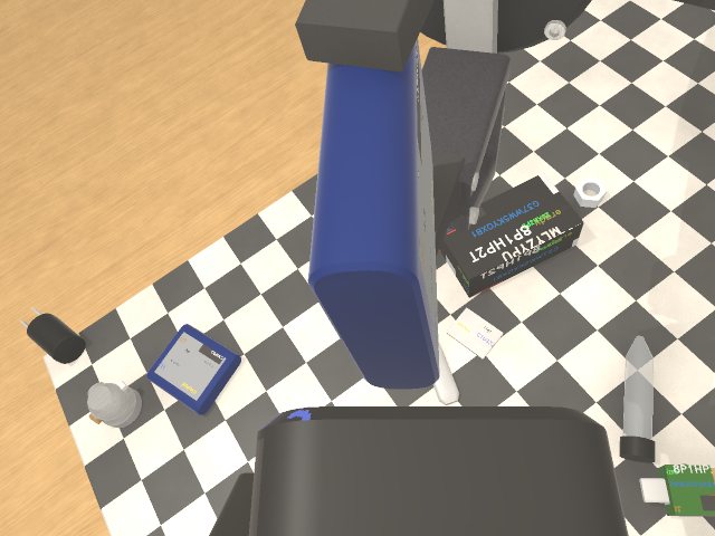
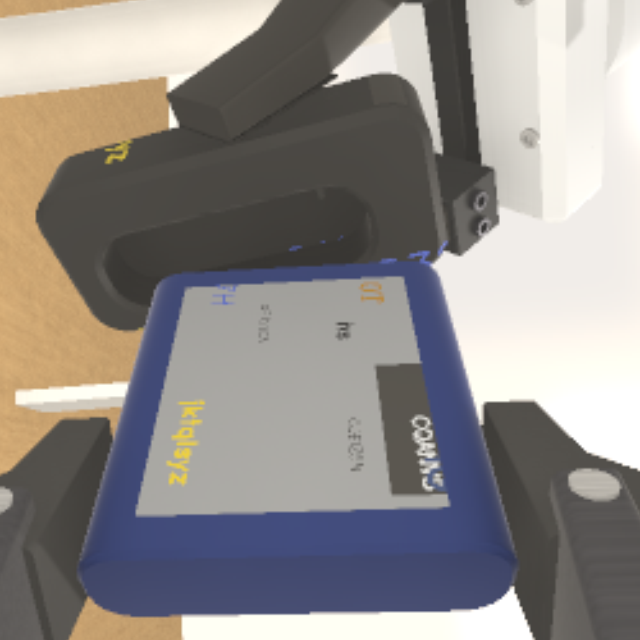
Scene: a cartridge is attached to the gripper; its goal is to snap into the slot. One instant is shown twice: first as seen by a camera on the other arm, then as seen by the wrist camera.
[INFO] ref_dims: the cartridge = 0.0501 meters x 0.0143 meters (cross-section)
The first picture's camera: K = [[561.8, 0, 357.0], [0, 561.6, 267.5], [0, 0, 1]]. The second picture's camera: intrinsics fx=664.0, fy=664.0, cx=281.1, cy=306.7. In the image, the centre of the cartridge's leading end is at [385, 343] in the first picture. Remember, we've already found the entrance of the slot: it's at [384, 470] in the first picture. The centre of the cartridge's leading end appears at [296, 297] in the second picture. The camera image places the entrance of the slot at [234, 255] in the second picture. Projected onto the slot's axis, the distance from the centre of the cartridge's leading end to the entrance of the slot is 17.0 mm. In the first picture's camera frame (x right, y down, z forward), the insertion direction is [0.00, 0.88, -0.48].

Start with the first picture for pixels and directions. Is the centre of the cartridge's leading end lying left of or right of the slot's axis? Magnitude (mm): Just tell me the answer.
Right, 1 mm
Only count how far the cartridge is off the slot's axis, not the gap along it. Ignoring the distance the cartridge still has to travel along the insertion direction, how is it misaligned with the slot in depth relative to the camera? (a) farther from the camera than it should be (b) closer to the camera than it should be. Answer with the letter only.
b
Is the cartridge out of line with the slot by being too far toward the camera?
Yes
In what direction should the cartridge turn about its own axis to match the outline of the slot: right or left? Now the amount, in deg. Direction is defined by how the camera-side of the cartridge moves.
Right, 11°
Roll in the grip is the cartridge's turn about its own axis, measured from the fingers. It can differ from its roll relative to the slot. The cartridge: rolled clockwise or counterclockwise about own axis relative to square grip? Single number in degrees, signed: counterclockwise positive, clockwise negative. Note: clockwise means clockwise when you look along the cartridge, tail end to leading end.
0
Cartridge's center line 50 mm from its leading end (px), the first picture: [389, 108]
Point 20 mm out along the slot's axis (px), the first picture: [382, 354]
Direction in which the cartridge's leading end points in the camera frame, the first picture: [-0.04, 0.88, -0.48]
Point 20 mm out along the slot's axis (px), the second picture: [226, 323]
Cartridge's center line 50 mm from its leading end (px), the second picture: [294, 558]
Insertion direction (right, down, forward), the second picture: [0.01, -0.66, 0.75]
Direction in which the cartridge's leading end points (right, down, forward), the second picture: [0.02, -0.63, 0.78]
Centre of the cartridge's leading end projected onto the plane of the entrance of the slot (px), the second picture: [296, 241]
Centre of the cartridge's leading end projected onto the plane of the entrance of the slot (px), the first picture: [388, 456]
